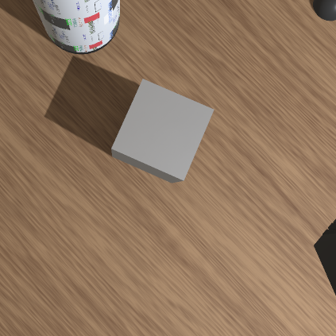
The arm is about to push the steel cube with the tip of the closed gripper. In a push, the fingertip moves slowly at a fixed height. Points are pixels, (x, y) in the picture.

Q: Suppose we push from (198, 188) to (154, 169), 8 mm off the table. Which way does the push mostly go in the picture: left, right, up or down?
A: left

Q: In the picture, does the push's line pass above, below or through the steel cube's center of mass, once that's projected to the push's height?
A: Below it

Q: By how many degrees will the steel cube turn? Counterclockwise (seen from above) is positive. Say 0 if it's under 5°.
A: -22
